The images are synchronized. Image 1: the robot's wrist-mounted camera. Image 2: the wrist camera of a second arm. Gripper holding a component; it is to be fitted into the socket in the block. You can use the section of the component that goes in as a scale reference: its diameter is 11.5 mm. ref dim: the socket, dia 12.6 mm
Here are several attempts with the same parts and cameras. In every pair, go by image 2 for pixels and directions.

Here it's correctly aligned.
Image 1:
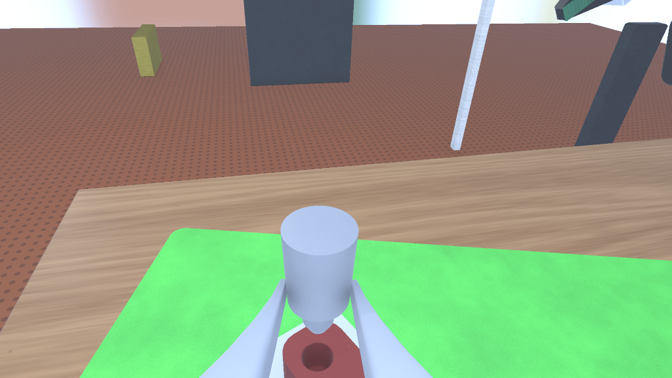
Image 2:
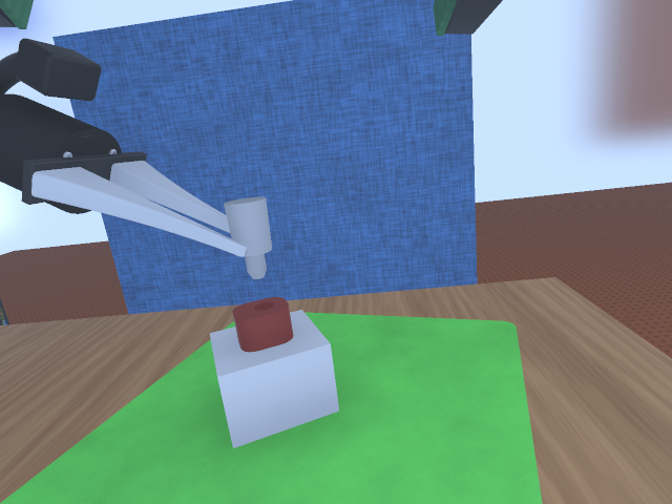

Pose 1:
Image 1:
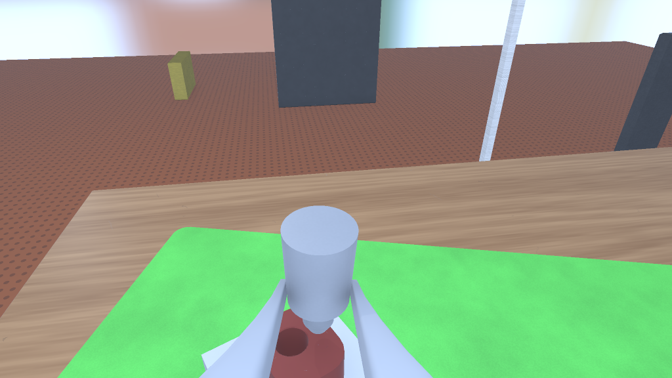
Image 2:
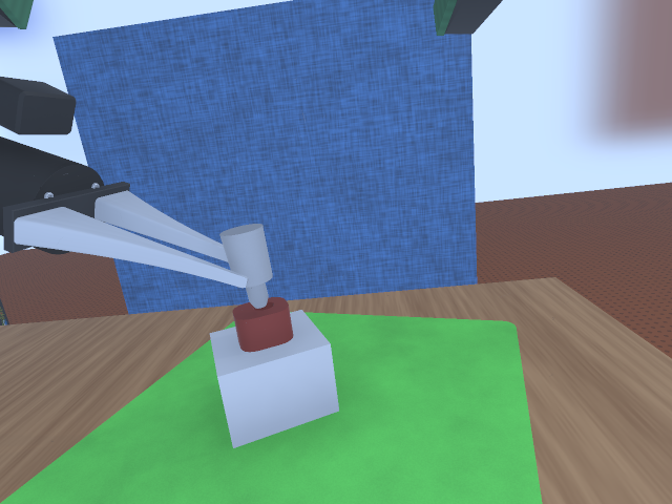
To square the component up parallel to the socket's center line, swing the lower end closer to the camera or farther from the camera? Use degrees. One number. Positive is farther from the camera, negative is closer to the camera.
0
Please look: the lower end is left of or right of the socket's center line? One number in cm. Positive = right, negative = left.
-0.16
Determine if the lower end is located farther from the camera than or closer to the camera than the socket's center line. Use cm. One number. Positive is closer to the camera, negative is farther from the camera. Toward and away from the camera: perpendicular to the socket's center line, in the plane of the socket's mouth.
1.02

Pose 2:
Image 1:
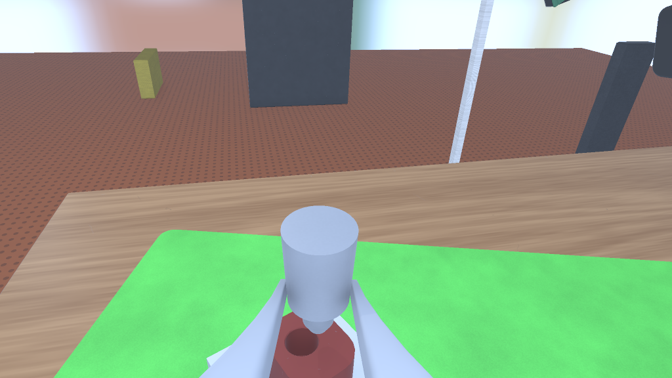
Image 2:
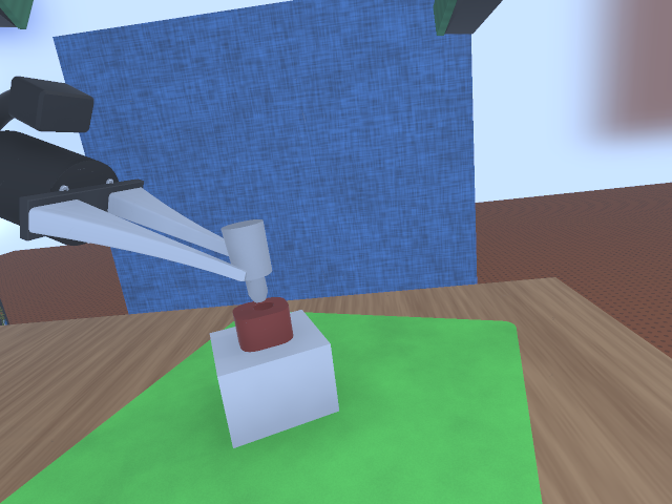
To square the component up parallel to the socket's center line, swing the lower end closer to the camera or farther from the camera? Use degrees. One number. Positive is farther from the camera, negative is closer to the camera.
2
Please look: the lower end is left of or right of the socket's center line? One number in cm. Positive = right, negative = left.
-0.14
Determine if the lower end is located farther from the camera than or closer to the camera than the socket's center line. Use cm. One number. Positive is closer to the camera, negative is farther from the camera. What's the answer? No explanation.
0.60

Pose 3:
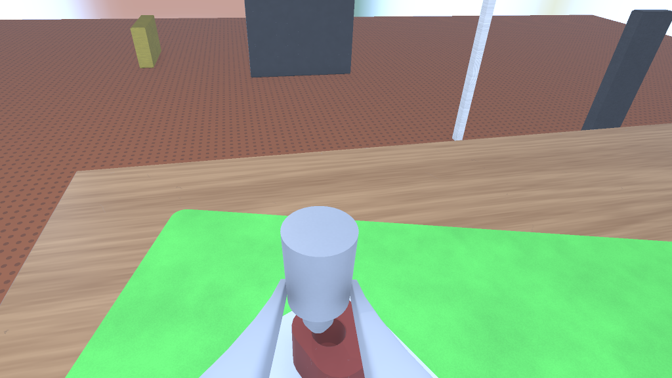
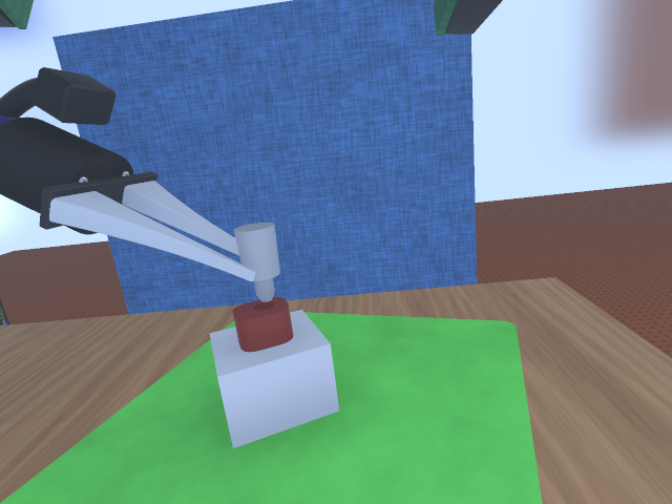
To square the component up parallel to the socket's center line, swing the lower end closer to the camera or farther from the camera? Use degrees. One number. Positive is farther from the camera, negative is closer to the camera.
0
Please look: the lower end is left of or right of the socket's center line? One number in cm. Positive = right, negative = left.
0.26
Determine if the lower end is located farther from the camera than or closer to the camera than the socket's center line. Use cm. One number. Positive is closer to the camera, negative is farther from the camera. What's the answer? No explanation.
-0.33

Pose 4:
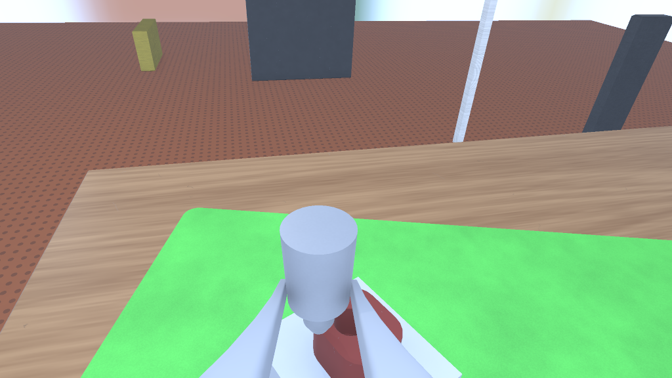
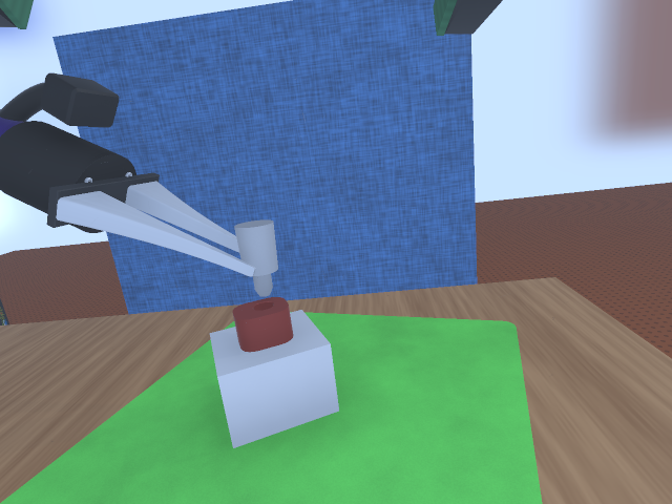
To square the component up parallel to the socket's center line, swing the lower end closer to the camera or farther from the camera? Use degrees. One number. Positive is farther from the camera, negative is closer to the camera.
0
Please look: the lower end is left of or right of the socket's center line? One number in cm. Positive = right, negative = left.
0.21
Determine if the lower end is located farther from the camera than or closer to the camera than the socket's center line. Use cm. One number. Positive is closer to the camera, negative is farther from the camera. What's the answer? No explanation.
-1.27
